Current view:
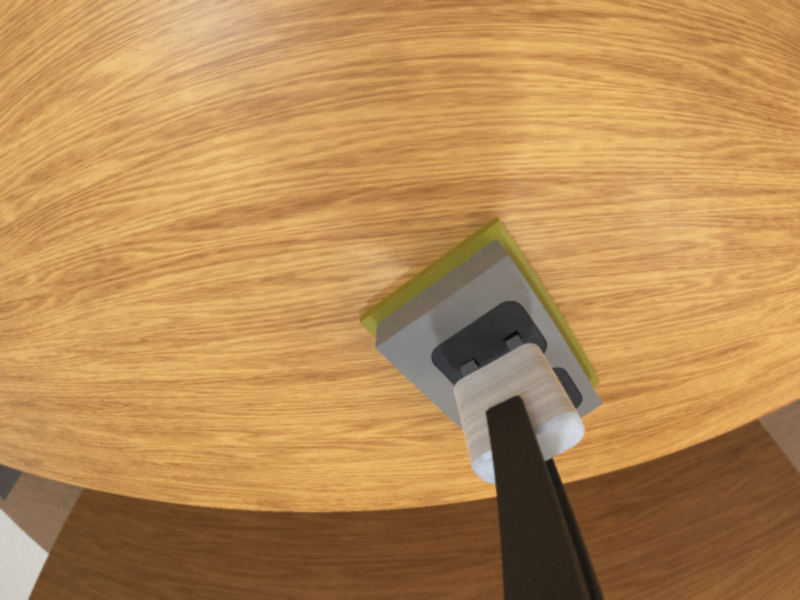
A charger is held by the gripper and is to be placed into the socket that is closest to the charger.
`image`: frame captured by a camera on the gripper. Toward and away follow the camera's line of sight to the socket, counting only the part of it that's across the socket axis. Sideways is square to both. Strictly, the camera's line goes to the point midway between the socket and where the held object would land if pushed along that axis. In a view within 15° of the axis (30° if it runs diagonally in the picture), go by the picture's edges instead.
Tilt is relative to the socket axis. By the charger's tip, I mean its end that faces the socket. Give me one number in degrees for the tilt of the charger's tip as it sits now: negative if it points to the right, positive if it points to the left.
+2°
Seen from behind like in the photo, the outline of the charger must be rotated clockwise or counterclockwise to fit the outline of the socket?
counterclockwise
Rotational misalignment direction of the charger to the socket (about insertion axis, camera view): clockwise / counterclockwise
clockwise
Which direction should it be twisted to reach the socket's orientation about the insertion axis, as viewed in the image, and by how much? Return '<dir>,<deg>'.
counterclockwise,6
